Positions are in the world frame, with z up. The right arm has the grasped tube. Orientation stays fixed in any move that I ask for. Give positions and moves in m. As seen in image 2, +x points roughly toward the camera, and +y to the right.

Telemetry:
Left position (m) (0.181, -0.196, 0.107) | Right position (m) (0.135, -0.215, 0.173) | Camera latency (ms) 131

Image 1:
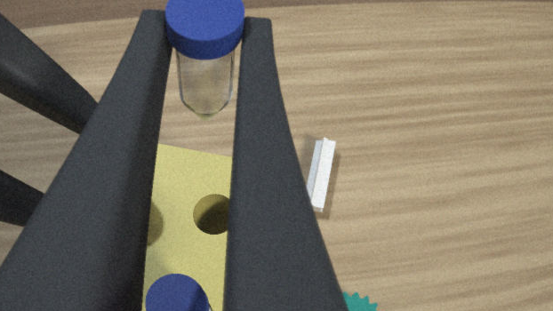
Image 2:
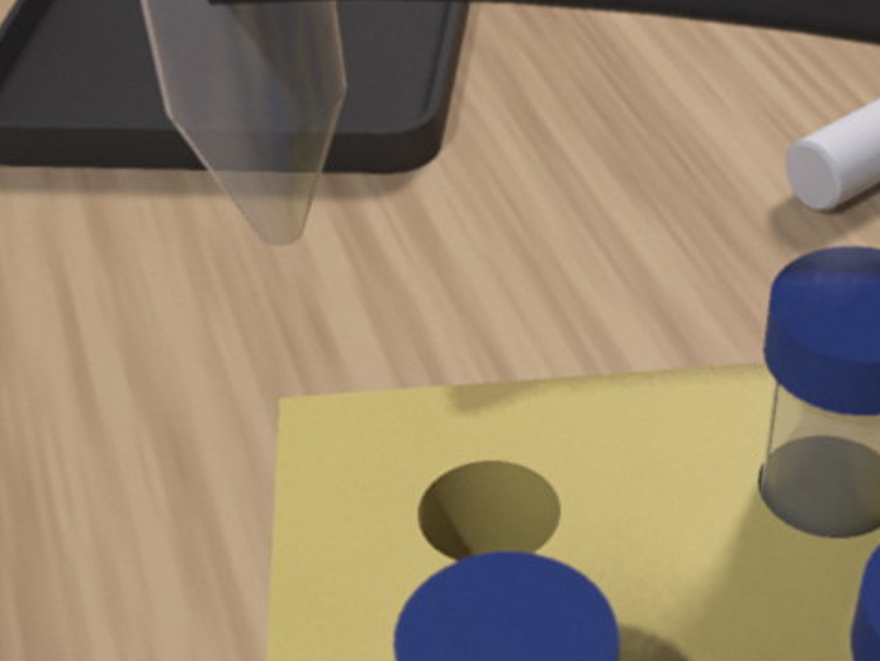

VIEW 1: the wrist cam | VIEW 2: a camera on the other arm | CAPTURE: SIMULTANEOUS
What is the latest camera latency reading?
131 ms

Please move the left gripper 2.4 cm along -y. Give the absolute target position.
(0.181, -0.220, 0.107)

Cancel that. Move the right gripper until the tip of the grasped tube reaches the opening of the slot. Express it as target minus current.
(-0.002, 0.017, -0.040)
